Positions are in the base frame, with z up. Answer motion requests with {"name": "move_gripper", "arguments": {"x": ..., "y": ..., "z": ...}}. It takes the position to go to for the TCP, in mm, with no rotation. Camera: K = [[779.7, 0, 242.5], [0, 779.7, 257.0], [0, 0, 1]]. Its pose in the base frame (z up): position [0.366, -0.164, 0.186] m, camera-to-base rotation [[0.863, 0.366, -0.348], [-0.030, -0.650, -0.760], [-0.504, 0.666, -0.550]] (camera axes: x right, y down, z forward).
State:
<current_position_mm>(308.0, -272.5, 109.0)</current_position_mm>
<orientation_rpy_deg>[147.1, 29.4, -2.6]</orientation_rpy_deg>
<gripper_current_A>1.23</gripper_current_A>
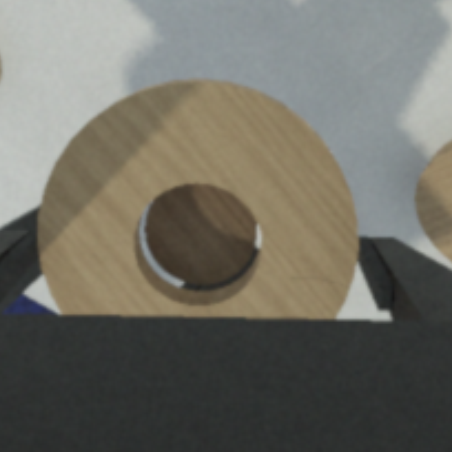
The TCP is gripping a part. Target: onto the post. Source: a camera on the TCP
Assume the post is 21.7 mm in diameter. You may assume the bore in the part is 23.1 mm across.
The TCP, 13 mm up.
{"name": "move_gripper", "arguments": {"x": 308.0, "y": -272.5, "z": 122.0}}
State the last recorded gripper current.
1.23 A
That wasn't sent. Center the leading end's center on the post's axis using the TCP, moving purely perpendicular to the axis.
{"name": "move_gripper", "arguments": {"x": 307.9, "y": -272.6, "z": 109.1}}
